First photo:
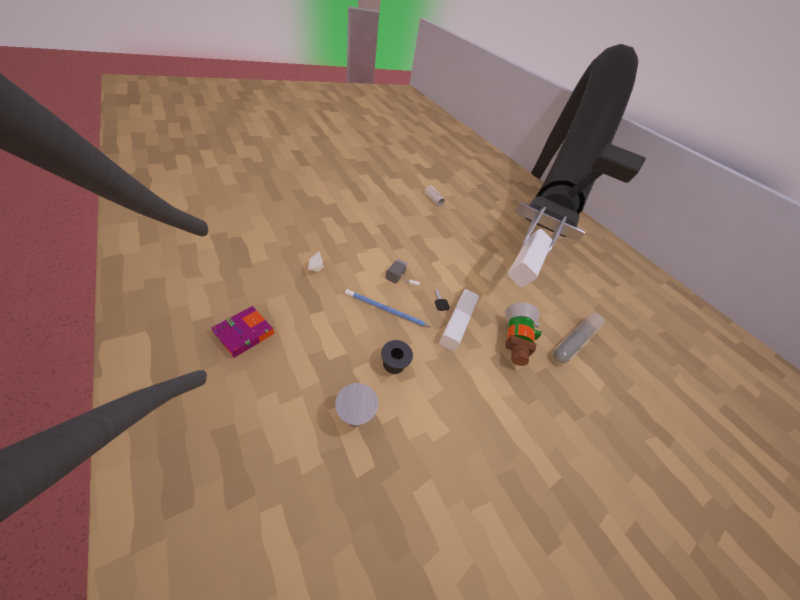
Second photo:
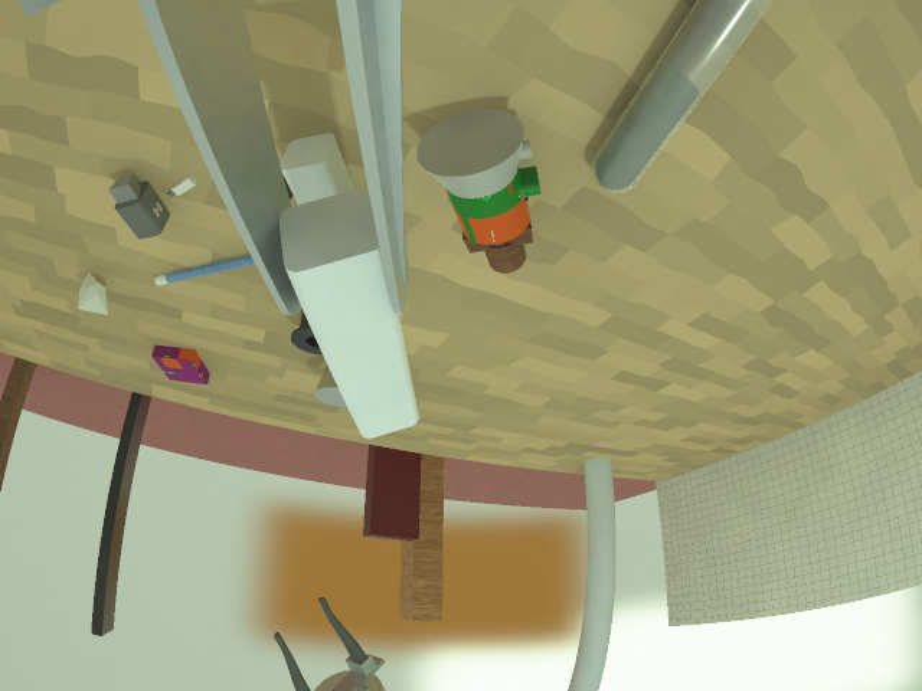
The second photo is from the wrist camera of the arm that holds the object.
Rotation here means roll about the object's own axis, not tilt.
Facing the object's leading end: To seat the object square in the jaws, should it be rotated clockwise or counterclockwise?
counterclockwise

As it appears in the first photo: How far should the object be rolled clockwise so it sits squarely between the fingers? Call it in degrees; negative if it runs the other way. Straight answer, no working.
-19.1

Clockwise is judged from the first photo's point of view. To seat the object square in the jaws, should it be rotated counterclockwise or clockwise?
counterclockwise
